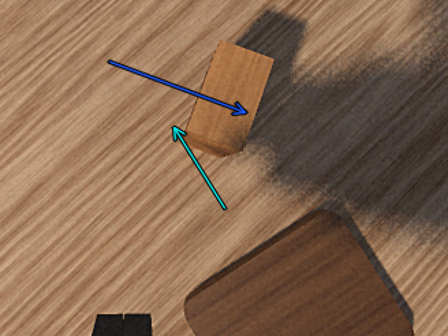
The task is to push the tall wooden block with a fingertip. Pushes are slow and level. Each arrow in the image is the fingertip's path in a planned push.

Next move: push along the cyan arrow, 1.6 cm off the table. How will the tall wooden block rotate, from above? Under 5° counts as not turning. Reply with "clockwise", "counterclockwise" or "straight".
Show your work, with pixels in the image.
The push goes from (224, 208) to (174, 127).
In the image, it goes mostly up.
The center of mass is at (220, 107). Projected to the push's height, it's at (214, 113).
The push's line passes left of the center of mass.
Pushing up, left of the center of mass, turns it clockwise.
Answer: clockwise
